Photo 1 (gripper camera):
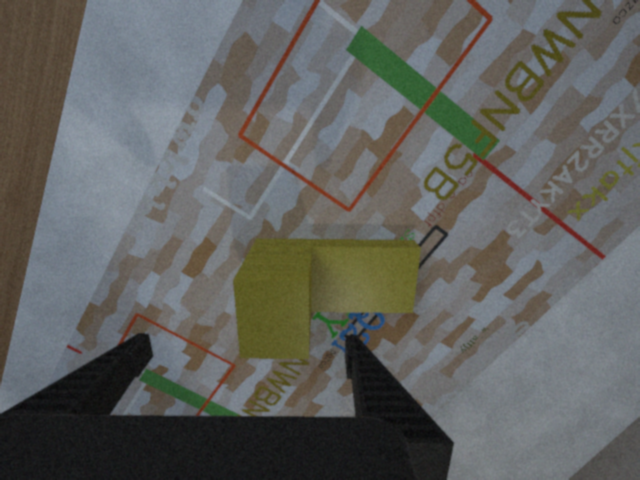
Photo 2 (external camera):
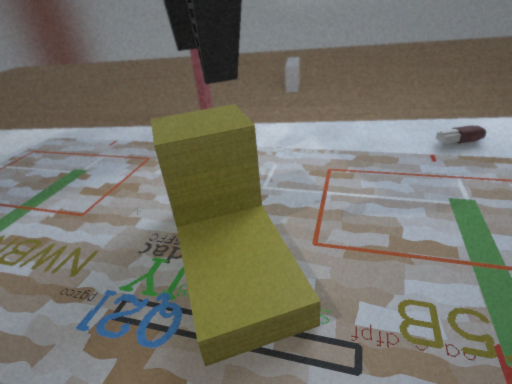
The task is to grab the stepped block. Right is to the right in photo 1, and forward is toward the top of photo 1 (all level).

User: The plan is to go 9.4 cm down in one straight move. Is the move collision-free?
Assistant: No.
